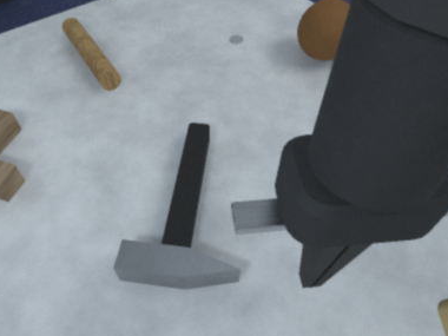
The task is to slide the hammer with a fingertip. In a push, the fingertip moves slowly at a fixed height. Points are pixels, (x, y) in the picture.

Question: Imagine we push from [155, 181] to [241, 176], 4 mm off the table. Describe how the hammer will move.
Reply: It slides, and turns clockwise by about 35° (seen from above).
